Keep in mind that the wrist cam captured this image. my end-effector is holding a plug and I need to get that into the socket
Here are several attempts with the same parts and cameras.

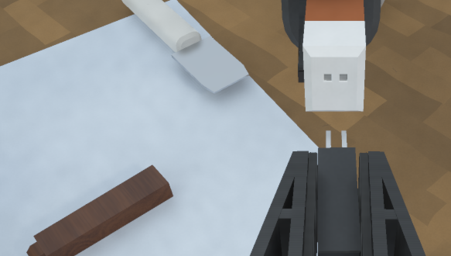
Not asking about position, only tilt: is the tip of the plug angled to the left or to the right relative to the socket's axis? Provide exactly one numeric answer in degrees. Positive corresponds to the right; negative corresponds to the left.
-1

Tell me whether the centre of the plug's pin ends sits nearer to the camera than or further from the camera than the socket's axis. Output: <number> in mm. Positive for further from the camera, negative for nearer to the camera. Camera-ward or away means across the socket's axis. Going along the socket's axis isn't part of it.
9.3

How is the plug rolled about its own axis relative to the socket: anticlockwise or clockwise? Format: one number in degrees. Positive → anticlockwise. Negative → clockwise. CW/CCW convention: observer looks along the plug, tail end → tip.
0

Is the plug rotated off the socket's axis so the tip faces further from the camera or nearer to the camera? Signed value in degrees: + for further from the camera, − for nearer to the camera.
-3

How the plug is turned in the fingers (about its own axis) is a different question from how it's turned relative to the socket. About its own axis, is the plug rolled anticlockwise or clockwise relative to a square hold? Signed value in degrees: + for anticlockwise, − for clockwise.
0

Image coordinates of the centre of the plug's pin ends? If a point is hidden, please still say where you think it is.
(336, 132)

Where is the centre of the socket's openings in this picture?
(335, 77)

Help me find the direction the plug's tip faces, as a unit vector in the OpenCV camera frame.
[-0.01, -0.71, 0.71]

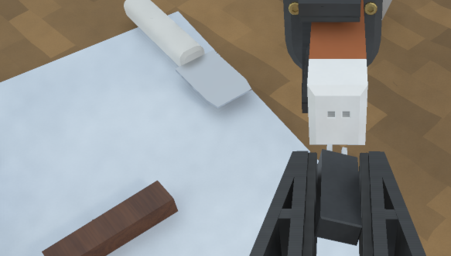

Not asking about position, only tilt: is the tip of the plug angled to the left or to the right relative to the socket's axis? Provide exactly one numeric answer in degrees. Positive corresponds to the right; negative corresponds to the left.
-1

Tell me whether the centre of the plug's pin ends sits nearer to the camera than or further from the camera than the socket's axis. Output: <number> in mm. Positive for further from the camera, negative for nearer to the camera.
4.0

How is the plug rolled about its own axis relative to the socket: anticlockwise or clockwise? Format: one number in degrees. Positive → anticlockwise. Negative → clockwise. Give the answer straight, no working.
-15

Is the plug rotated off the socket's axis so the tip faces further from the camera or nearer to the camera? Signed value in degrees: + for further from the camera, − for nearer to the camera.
16

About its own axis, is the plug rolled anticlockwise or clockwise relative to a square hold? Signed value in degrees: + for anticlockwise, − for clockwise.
-15

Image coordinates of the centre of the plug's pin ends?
(336, 147)

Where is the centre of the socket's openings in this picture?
(338, 114)

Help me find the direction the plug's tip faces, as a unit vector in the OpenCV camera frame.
[0.00, -0.44, 0.90]

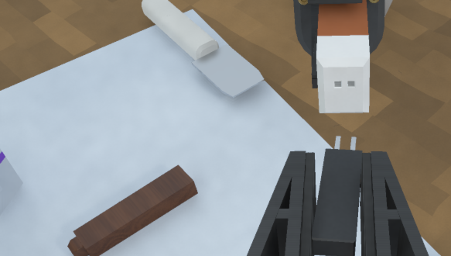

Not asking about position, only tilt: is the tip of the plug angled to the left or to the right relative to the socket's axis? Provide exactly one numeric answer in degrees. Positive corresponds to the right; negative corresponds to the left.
4

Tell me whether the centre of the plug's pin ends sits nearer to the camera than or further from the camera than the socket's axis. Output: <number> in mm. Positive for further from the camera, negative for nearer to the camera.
-4.1

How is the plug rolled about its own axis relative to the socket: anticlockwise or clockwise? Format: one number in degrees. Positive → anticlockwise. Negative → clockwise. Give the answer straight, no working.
-2

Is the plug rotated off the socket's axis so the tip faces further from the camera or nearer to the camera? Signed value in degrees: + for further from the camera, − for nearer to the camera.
5

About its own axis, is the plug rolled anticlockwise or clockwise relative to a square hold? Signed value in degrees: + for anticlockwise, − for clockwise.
0

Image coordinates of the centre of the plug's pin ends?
(346, 138)

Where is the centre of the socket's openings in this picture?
(344, 84)

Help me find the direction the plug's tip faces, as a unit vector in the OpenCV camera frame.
[0.09, -0.60, 0.79]

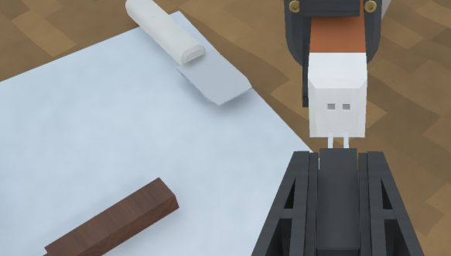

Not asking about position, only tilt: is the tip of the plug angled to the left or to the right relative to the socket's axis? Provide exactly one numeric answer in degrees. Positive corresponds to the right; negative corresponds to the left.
0

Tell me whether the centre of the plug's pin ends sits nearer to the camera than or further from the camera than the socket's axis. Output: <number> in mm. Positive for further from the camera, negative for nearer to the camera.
0.0

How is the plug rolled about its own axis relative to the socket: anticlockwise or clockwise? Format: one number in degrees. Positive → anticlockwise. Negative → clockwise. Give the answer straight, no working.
0

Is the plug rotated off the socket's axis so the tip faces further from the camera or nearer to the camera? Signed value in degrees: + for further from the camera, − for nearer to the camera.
0

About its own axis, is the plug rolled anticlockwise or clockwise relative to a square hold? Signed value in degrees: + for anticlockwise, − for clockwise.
0

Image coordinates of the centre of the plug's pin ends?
(338, 134)

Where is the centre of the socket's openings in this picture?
(338, 107)

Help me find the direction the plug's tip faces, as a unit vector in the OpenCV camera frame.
[0.02, -0.67, 0.74]

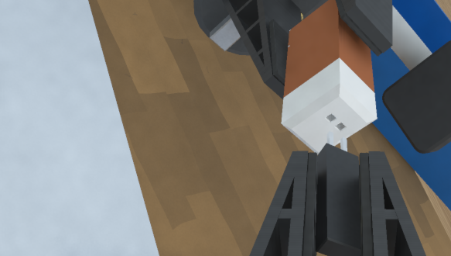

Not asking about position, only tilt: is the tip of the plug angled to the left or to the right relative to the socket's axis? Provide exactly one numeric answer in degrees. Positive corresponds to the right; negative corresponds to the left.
0

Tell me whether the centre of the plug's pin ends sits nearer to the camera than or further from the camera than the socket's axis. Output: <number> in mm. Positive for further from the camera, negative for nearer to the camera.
-1.4

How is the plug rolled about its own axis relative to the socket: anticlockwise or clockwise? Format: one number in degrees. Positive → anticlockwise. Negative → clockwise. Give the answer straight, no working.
20

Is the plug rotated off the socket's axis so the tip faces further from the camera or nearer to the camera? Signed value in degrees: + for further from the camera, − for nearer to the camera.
2

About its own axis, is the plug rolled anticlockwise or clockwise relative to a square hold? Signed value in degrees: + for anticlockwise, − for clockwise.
-30

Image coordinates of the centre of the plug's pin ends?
(336, 136)

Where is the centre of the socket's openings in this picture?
(335, 122)

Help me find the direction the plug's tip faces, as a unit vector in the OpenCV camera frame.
[-0.01, -0.64, 0.77]

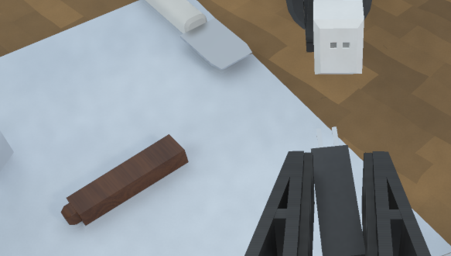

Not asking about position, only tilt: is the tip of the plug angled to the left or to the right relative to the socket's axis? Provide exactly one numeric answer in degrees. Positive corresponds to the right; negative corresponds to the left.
-5

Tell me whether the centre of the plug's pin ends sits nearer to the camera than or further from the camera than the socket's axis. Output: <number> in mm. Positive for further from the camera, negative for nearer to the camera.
-5.2

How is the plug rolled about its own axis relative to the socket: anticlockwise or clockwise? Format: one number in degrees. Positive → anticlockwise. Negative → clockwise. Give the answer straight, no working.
2

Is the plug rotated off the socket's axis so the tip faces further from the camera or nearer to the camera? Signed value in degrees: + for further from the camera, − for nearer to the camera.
-6

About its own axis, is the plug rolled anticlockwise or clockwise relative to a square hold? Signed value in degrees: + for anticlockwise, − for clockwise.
1

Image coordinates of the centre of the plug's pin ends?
(326, 129)

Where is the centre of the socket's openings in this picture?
(339, 45)

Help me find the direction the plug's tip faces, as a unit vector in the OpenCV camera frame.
[-0.10, -0.76, 0.64]

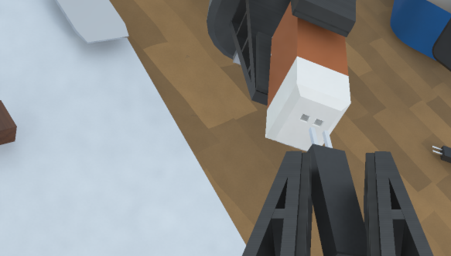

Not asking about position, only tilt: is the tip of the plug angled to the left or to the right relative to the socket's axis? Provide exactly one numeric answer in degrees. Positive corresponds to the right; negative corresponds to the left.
-9

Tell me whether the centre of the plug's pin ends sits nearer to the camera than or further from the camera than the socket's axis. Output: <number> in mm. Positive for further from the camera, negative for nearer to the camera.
-2.5

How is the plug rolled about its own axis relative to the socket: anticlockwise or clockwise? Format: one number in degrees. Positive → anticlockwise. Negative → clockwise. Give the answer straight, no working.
-1

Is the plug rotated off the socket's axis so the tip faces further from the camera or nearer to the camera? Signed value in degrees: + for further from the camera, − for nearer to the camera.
-5

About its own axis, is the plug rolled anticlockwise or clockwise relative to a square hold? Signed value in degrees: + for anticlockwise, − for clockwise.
-29

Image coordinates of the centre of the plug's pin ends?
(318, 130)

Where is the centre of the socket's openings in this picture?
(311, 120)

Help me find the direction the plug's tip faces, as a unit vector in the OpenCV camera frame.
[-0.18, -0.74, 0.65]

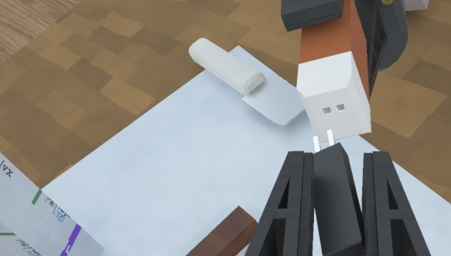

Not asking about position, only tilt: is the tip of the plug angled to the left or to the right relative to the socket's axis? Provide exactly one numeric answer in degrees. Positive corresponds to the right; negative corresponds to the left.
-9

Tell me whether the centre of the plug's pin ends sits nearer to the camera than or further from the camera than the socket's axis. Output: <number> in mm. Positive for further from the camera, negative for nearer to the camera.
-2.7

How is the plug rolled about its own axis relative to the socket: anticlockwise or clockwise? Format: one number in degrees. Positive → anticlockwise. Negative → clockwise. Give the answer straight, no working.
8

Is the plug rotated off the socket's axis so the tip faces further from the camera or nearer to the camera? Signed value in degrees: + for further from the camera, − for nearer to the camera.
0

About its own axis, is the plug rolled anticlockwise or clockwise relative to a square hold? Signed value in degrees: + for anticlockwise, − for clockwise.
24

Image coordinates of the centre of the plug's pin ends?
(323, 134)

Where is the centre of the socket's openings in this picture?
(333, 109)

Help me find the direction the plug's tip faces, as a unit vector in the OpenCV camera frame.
[-0.14, -0.67, 0.73]
